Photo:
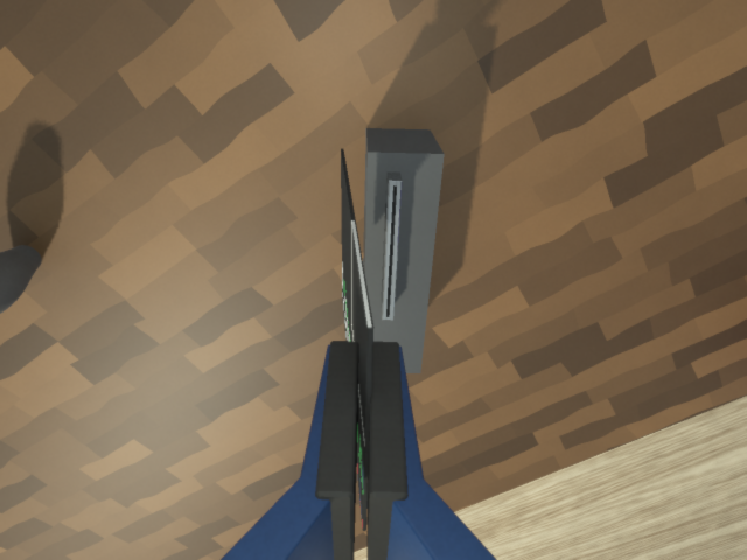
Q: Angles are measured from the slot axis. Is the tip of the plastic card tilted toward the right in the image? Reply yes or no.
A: no

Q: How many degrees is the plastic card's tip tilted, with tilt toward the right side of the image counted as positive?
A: -4°

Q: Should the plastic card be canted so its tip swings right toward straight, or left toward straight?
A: Right

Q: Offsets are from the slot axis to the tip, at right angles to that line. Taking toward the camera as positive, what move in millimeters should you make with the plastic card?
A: -17 mm

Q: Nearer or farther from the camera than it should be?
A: nearer

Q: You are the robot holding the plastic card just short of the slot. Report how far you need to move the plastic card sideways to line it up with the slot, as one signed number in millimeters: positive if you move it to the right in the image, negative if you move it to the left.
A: +16 mm

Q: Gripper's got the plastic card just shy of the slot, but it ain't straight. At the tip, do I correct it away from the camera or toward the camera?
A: Away
